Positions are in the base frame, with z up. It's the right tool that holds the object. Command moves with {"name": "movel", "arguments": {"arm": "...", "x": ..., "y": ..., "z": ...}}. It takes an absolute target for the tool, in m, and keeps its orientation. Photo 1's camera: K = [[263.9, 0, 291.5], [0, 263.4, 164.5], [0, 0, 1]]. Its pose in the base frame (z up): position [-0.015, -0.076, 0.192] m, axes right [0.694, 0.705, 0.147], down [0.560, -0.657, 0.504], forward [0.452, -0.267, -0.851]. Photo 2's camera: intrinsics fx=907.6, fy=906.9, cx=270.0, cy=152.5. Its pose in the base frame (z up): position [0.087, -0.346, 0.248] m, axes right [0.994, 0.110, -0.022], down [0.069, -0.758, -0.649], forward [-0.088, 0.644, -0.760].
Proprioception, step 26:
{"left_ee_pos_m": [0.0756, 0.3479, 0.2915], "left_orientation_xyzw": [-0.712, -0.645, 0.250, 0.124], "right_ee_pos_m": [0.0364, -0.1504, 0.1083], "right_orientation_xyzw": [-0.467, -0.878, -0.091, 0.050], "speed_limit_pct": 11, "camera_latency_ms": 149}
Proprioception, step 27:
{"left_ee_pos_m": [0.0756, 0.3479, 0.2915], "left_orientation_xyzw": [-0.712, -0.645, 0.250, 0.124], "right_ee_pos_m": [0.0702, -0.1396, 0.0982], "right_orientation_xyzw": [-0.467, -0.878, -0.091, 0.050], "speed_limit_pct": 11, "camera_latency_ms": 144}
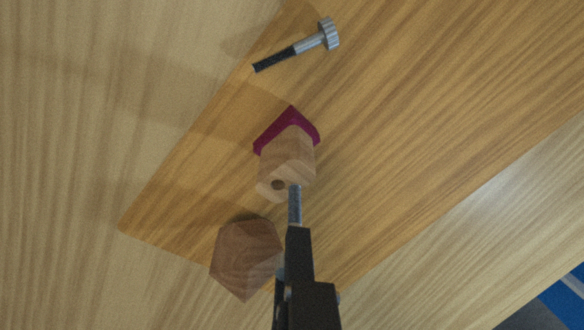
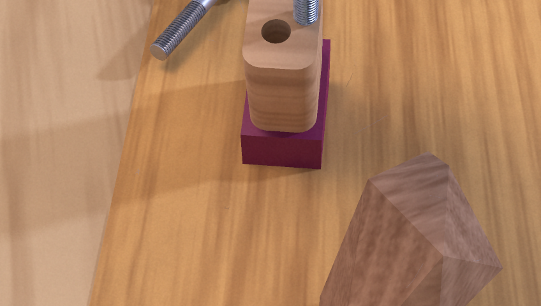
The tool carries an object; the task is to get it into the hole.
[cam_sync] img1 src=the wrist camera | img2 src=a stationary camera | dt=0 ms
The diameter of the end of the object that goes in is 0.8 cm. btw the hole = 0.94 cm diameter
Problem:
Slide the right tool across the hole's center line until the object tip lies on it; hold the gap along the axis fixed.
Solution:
{"name": "movel", "arguments": {"arm": "right", "x": 0.0615, "y": -0.1458, "z": 0.0969}}
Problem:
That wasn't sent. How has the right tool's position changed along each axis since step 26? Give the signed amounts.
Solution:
[0.0338, 0.0108, -0.0101]
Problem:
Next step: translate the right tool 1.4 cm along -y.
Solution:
{"name": "movel", "arguments": {"arm": "right", "x": 0.0702, "y": -0.1536, "z": 0.0982}}
